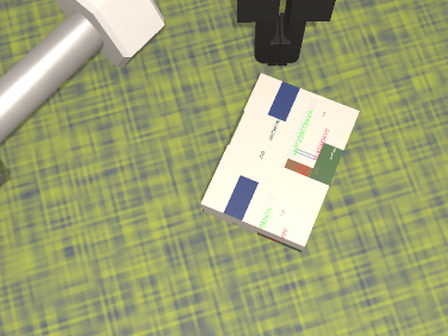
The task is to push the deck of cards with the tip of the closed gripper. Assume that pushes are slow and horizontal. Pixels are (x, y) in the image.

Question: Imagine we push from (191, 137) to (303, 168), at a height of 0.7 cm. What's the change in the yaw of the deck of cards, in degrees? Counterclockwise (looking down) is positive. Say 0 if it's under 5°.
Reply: 0
